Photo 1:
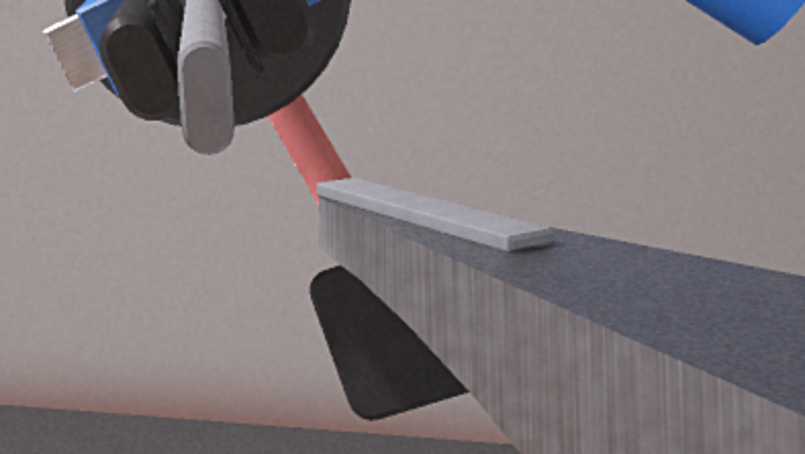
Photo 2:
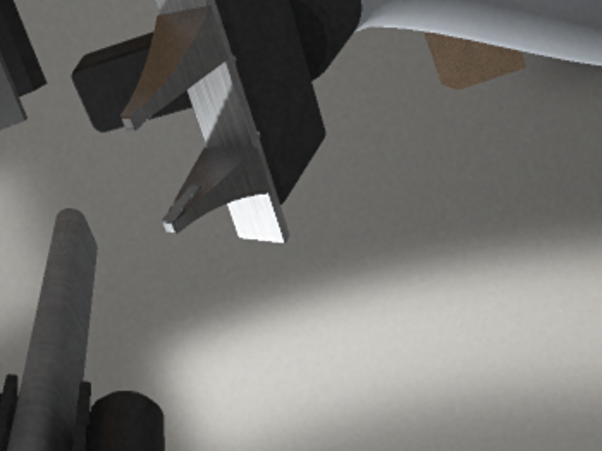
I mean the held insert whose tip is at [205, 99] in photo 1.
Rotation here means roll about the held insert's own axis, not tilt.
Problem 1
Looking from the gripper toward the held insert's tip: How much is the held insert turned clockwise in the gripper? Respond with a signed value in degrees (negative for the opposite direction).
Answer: -22

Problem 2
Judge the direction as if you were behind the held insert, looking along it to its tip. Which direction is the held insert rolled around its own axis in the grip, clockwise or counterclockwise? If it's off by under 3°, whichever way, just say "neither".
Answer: counterclockwise

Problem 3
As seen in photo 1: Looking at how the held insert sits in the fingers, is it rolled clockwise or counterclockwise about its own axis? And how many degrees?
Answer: 22° clockwise

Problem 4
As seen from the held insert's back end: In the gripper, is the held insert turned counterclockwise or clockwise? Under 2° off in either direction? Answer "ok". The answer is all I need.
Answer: counterclockwise

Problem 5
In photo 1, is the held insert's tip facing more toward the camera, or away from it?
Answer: toward
